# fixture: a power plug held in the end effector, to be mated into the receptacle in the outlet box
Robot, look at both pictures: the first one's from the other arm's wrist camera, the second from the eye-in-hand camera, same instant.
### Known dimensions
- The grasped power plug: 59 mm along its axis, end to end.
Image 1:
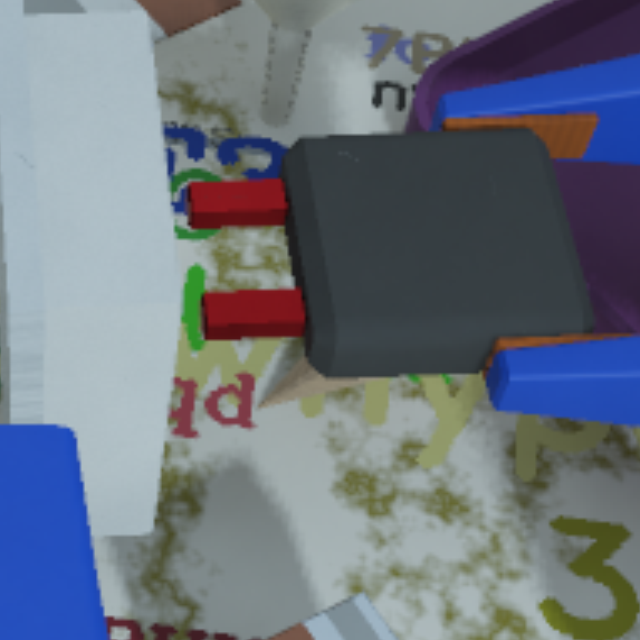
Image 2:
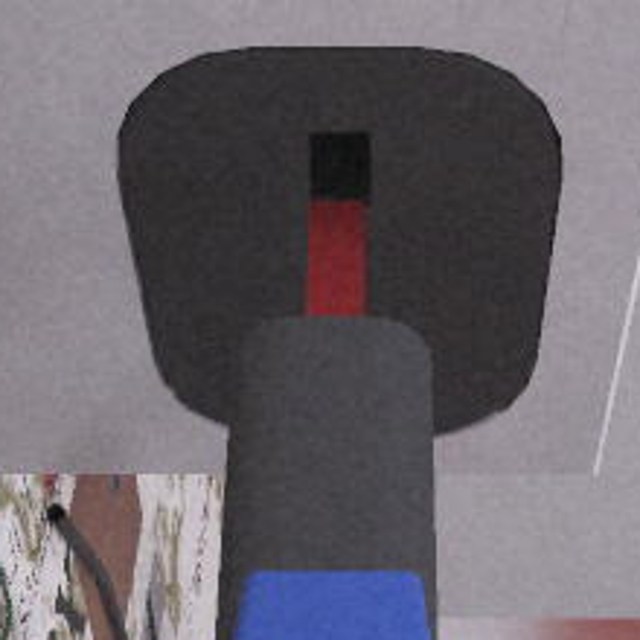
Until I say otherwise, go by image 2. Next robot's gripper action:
It's lined up and straight, so push it straight in.
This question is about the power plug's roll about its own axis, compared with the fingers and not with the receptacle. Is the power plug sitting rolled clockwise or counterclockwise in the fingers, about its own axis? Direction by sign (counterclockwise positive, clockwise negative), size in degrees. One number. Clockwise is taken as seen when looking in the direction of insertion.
0
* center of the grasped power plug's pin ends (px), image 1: (194, 260)
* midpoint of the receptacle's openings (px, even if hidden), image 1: (153, 261)
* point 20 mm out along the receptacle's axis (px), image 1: (280, 256)
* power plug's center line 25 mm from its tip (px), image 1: (352, 253)
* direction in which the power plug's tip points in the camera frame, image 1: [-1.00, 0.04, -0.03]
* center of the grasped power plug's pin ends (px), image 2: (341, 331)
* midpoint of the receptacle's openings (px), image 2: (342, 275)
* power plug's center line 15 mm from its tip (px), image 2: (339, 476)
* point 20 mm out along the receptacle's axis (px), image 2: (339, 462)
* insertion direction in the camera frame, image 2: [0.00, -0.87, 0.49]
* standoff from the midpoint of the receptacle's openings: 6.4 mm
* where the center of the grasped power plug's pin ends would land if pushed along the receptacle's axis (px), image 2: (342, 275)
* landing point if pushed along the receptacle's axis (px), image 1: (153, 261)
